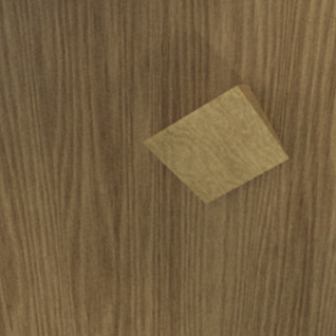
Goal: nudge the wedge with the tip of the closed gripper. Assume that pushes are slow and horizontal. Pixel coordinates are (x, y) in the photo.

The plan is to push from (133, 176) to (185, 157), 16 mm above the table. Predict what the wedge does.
It slides along with almost no turn.
